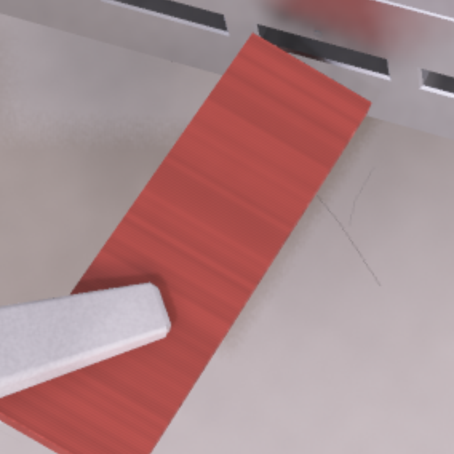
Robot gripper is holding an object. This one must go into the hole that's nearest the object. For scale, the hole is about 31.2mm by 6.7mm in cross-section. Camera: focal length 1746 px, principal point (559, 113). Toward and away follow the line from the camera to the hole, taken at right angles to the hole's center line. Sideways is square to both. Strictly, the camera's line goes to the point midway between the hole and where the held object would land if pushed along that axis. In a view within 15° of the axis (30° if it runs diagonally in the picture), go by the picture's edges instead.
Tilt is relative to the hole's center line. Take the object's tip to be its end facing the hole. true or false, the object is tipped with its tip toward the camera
true
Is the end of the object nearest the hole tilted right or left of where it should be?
right
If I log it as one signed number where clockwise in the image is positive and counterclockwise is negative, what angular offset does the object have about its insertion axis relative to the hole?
18°
